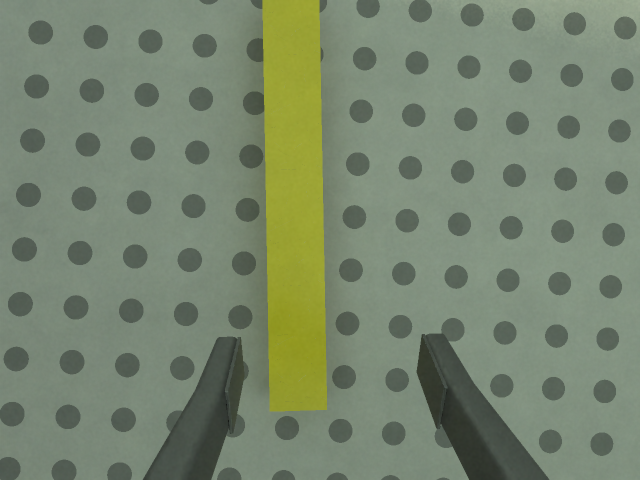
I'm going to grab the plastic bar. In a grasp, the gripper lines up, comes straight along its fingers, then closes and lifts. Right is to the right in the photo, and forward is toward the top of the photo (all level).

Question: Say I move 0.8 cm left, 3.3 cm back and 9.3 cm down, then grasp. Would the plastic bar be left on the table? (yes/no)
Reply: no

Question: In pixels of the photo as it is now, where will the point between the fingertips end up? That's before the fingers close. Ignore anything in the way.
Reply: (311, 365)

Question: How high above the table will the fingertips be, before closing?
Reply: 0.9 cm

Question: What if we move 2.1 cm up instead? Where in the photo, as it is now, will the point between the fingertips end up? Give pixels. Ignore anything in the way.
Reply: (334, 370)

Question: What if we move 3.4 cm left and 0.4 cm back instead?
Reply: (252, 364)

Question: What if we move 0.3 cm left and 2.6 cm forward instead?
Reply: (325, 293)

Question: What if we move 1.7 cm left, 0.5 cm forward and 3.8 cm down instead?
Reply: (294, 325)
